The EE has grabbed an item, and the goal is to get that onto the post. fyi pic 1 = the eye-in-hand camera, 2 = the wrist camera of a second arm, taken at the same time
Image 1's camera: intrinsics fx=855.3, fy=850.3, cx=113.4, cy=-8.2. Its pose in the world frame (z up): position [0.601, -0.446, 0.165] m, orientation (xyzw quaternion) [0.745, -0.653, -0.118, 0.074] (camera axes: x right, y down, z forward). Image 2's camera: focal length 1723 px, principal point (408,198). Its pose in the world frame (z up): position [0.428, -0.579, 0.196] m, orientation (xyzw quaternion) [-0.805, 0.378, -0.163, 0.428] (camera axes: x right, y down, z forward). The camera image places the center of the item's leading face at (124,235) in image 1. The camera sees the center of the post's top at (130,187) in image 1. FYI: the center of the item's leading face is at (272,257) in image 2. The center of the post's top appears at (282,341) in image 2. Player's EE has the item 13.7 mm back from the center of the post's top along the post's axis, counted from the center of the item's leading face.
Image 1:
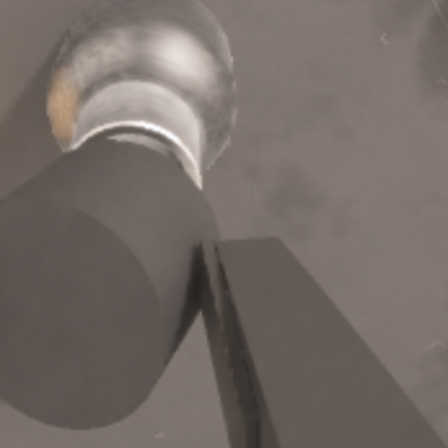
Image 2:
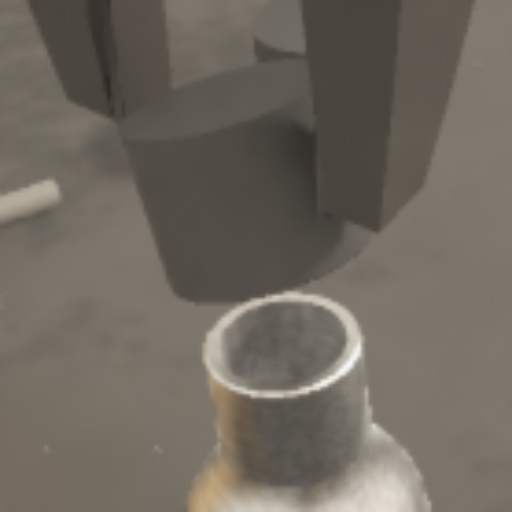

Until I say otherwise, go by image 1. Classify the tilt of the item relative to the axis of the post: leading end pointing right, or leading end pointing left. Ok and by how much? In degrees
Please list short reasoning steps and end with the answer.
Leading end at (124,235)
20 mm back along its center line: (56,308)
If it were straight, that would be at (111,334)
The difference has a component of 58.5 px left
At about 9.15 px/mm, that's 58.5 / 9.15 = 6.4 mm
Its tail end leans asin(6.4 / 20) = 19° that way, so its leading end points right
Final answer: 19° right
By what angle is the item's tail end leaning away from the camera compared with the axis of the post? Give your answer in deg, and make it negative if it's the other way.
-4
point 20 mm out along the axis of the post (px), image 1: (120,264)
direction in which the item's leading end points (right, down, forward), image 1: [0.38, -0.14, 0.91]
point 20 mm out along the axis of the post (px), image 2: (265,217)
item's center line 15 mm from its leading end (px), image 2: (238,147)
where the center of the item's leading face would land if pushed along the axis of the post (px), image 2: (283,340)
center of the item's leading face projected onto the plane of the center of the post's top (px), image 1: (130,185)
